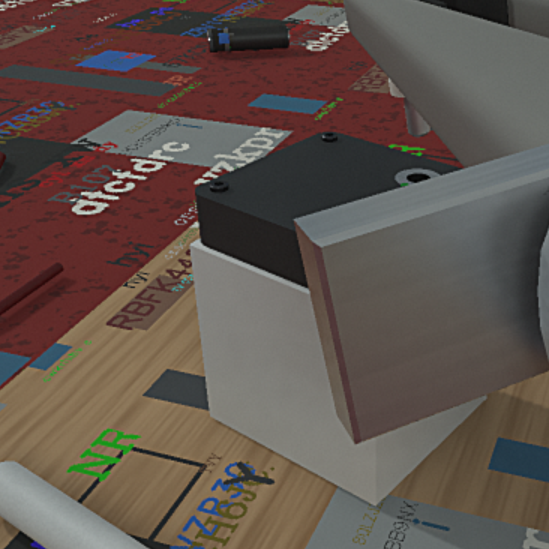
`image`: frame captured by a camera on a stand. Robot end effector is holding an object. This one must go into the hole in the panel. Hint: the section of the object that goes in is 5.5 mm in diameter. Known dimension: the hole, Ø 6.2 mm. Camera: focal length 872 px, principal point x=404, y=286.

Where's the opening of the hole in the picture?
x=418, y=178
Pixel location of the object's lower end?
x=419, y=134
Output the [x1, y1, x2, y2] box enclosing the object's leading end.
[412, 131, 427, 137]
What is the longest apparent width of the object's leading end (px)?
16
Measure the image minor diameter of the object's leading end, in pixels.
5
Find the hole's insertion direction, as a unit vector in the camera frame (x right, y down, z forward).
[-0.02, 0.86, 0.51]
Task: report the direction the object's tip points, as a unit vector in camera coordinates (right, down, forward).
[0.14, 0.87, 0.48]
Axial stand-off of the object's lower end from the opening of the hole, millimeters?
12 mm
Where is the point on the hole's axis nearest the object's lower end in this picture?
x=419, y=134
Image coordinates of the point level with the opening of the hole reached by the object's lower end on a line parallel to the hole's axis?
x=418, y=178
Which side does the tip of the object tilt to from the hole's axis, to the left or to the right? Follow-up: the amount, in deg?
9° right
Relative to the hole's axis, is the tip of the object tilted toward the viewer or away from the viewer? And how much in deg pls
1° toward
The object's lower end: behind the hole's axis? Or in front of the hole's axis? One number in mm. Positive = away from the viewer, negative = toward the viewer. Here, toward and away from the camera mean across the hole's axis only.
0
